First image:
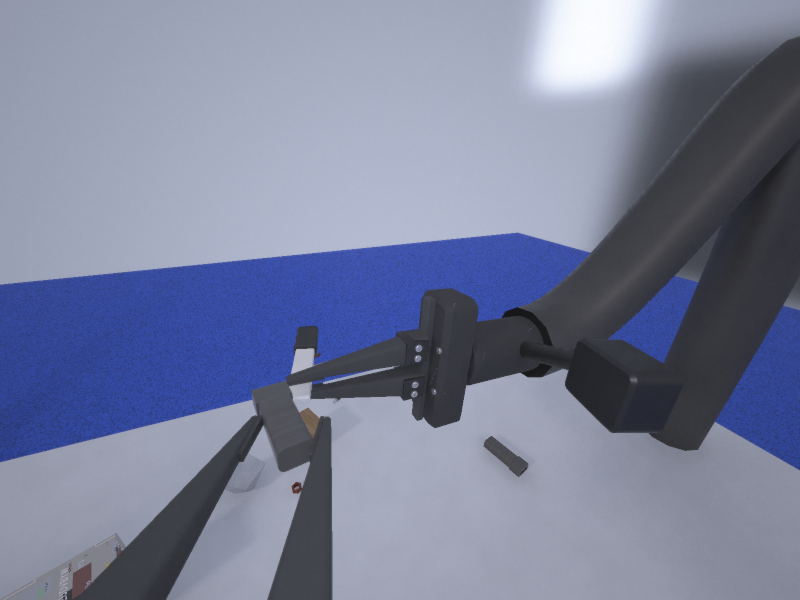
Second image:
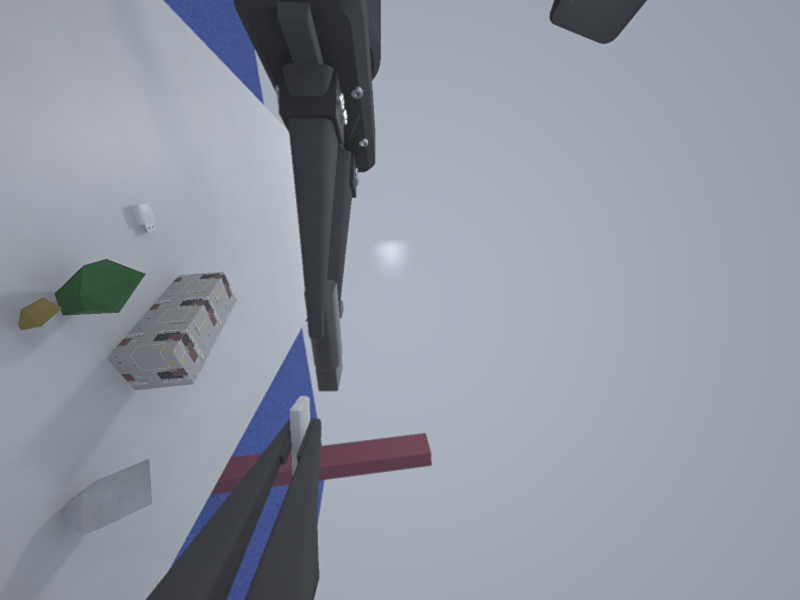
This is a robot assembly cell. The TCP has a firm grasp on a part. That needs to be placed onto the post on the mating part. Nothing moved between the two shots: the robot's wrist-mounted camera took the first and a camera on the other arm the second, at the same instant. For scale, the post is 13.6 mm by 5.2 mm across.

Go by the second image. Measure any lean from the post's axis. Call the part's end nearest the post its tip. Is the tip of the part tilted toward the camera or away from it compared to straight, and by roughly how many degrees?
Away from the camera, 21°

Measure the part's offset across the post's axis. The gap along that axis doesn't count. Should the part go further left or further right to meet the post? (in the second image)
left

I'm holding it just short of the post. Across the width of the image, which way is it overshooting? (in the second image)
To the right.

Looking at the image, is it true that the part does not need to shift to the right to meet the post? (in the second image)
Yes

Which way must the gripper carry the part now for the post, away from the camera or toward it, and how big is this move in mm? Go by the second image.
Toward the camera, 10.3 mm.

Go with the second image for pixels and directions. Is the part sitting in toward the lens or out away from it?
out

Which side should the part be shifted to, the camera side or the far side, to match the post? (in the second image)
The camera side, 10.3 mm.

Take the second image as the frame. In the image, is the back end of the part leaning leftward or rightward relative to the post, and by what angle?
Leftward, 5°

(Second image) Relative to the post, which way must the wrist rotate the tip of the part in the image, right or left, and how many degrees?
Left, 5 degrees
